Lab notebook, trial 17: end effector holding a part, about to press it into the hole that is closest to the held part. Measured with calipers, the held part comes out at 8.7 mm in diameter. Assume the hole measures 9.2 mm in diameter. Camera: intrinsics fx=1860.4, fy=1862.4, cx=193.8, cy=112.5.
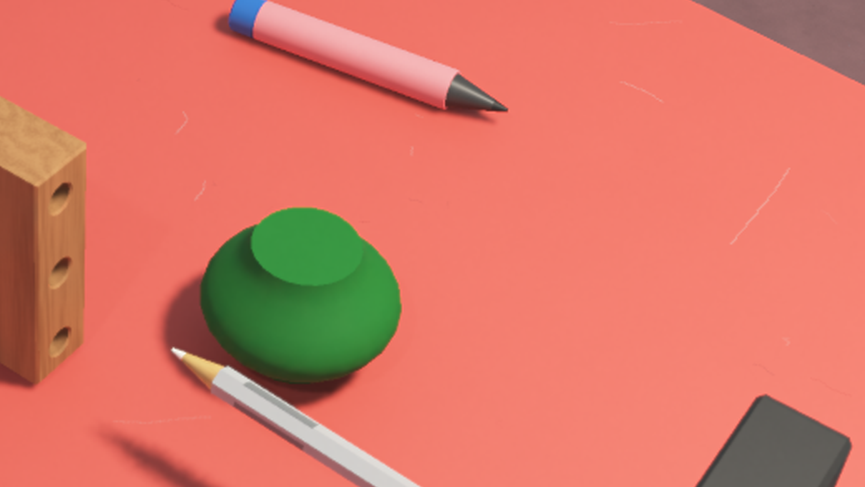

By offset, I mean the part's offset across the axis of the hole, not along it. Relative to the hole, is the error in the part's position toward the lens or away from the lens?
Away from the lens

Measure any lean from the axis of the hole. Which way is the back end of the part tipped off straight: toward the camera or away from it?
The back end is tipped away from the camera.

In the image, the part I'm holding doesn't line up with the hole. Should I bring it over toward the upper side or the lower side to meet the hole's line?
upper

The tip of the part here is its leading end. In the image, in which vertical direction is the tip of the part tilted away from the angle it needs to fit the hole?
Up

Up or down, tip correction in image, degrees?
Down 1.5°
